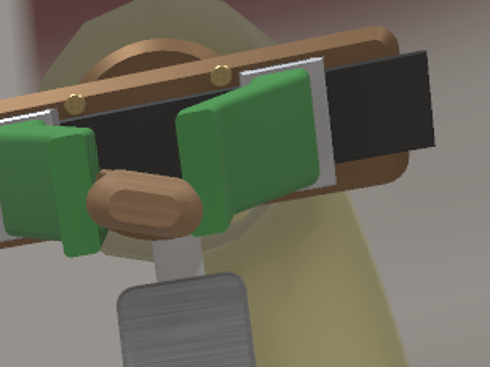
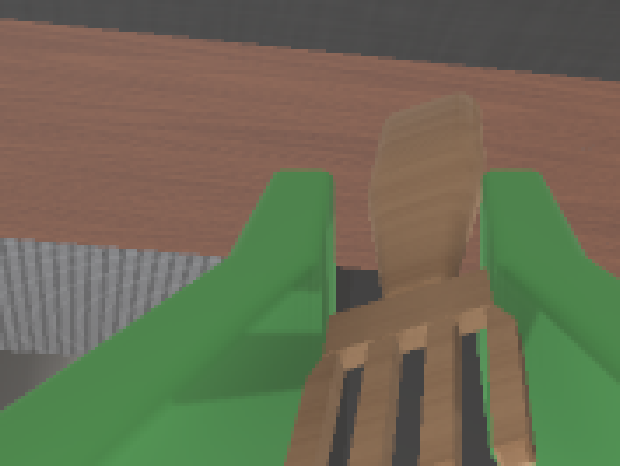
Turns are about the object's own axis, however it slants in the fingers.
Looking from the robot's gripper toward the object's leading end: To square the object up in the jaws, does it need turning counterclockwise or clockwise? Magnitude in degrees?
clockwise, 18.7°
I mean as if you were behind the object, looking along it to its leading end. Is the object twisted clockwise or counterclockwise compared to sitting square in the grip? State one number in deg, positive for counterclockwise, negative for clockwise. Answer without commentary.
18.7
